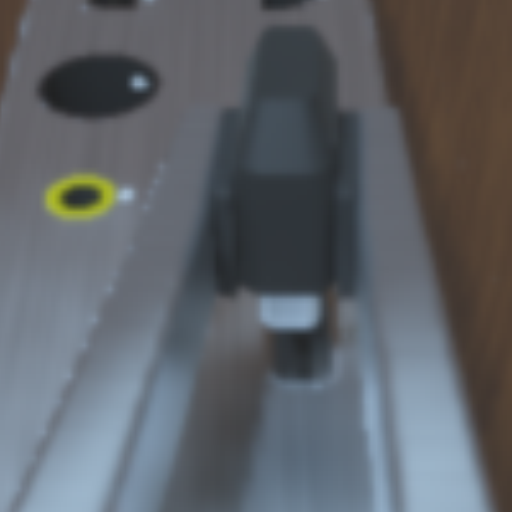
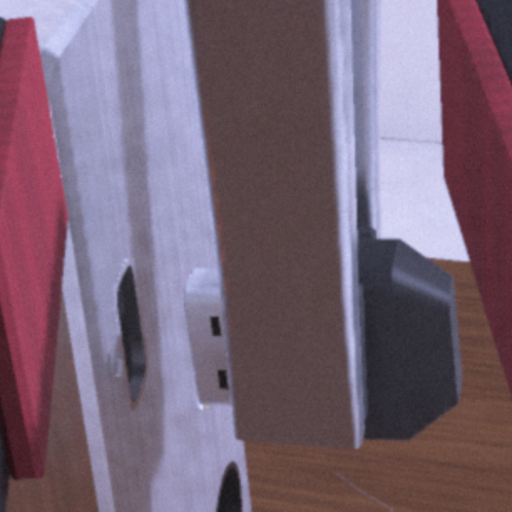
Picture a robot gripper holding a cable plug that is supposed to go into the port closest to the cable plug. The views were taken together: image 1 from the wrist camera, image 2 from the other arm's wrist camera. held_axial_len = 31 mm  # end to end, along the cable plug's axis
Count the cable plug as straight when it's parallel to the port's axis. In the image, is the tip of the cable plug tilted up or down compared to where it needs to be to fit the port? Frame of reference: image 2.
down

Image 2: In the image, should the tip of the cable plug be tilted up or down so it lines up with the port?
up

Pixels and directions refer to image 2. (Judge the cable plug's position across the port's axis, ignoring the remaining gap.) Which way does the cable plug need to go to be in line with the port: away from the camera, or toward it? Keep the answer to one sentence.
It needs to go toward the camera.
